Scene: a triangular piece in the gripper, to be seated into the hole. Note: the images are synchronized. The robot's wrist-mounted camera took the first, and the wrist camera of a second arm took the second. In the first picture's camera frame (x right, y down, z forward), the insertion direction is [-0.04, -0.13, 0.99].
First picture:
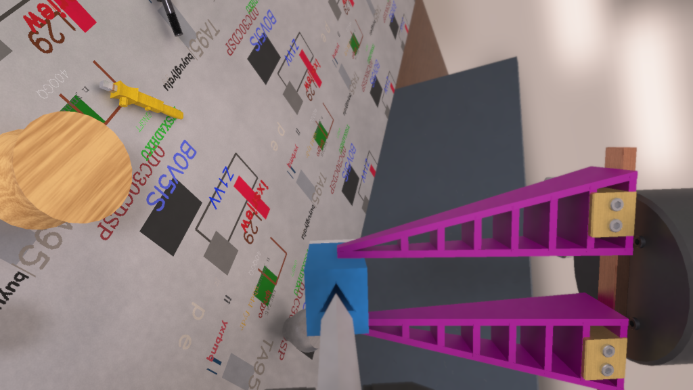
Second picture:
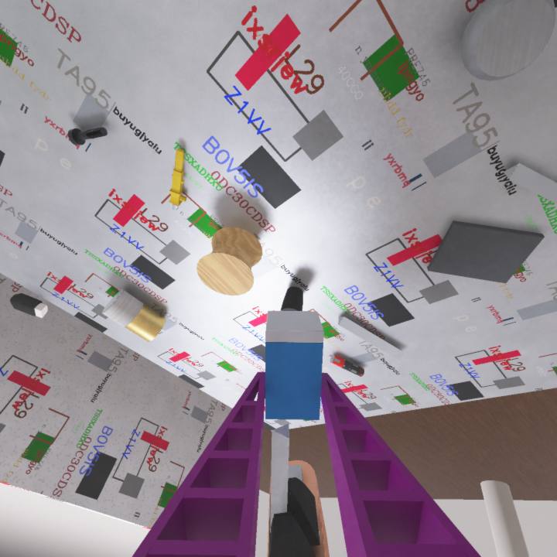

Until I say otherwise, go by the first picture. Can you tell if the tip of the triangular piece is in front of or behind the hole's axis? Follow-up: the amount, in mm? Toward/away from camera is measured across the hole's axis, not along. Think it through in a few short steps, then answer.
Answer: The first picture: tip at (336, 310), hole at (336, 302)
The second picture: tip at (283, 430), hole at (291, 403)
Let g be the gap along the axis, d the offset away from the first picture's camera, and s the offset to the right in the first picture
s ≈ -0.2 mm
In the first picture it looks 2.6 mm out along the axis: 0.38 g + 0.93 d = 2.6
In the second picture it looks 13.1 mm out along the axis: 0.79 g - 0.03 d + 0.61 s = 13.1
Solving: g = 16.6 mm, d = -4.0 mm
Answer: In front, 4.0 mm
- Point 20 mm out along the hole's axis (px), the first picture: (337, 326)
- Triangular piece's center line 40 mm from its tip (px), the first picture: (338, 377)
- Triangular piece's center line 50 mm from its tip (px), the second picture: (281, 504)
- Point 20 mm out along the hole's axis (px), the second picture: (290, 436)
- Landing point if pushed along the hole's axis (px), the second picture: (283, 402)
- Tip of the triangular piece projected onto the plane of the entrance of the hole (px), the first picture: (335, 292)
